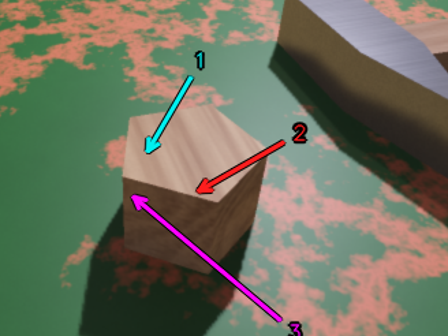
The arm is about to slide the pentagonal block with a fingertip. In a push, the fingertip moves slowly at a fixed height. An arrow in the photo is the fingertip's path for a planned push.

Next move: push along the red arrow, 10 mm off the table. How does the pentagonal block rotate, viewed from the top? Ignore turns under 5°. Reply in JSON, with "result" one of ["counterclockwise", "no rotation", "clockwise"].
{"result": "no rotation"}
